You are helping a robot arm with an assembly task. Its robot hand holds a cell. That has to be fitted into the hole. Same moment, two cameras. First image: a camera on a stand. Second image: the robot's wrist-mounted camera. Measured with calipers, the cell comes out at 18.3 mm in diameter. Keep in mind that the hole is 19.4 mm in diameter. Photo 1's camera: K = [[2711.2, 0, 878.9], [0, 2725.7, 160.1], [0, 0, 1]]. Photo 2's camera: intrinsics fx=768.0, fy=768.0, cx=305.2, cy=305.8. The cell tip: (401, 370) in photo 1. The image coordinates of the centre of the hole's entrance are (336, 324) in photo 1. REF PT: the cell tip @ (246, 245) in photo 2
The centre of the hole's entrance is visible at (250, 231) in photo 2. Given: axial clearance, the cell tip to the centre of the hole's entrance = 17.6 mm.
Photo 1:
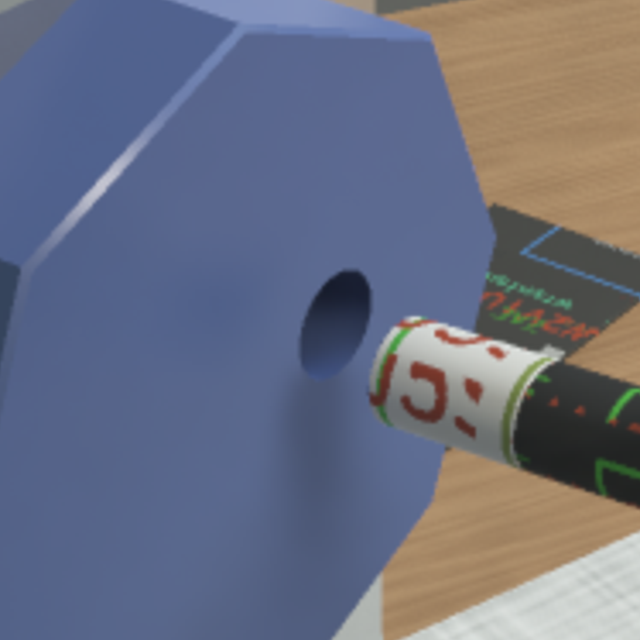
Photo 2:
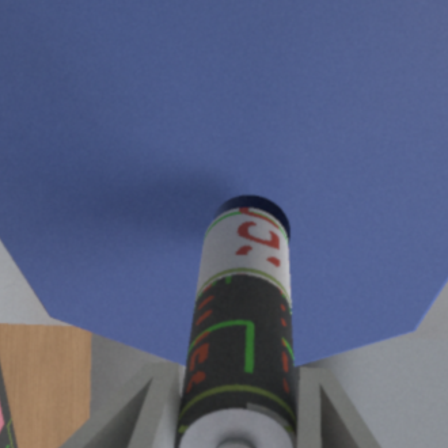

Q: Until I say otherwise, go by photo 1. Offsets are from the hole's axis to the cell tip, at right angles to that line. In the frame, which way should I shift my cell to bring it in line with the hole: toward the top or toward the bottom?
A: top
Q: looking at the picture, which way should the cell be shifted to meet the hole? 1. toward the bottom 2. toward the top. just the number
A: 2
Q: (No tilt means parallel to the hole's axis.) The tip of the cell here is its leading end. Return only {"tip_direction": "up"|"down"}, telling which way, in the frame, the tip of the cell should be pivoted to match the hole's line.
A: {"tip_direction": "up"}
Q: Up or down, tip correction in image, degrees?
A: Up 3°
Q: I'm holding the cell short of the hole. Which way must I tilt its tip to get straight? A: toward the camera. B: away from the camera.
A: A
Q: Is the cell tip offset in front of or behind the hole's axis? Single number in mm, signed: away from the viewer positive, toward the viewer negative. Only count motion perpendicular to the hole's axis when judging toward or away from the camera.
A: -4.4
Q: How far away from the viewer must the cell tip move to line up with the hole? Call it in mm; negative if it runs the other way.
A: 4.4
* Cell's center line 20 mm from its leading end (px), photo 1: (502, 402)
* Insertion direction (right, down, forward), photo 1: [-0.88, -0.28, 0.38]
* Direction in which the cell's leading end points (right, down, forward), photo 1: [-0.88, -0.23, 0.41]
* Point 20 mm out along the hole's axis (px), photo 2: (244, 272)
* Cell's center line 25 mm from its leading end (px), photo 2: (243, 306)
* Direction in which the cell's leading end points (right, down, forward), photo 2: [-0.04, -0.53, 0.84]
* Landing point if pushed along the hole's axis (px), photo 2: (251, 211)
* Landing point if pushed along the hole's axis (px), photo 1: (315, 337)
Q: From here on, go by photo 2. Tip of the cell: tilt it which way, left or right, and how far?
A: 3° to the right
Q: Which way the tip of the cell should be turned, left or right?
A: It should be turned to the right.
